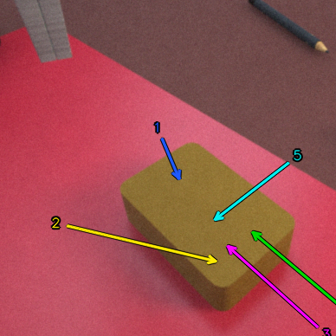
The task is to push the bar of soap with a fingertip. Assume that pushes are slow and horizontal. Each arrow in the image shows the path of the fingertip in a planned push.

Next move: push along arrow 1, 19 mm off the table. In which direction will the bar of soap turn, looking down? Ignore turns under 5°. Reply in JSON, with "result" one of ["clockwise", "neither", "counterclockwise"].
{"result": "neither"}
